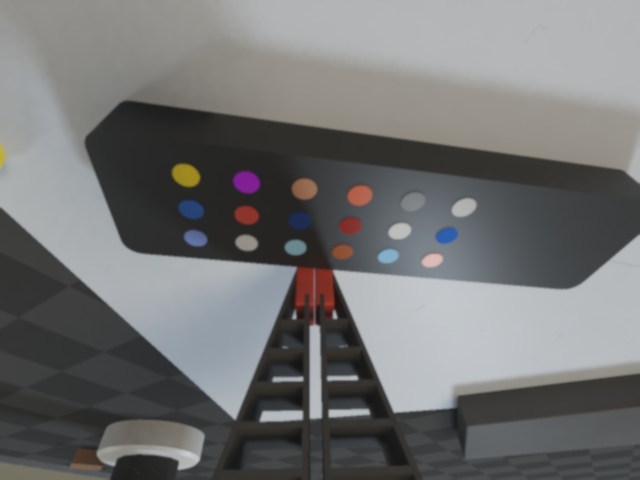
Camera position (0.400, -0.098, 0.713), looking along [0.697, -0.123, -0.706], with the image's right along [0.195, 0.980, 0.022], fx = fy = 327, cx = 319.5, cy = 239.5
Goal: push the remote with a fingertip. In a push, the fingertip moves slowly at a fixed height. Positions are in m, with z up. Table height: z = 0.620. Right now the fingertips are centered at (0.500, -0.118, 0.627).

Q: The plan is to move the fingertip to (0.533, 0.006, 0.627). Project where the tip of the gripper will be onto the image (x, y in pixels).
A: (612, 273)

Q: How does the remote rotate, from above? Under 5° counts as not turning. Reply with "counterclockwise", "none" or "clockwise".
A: none
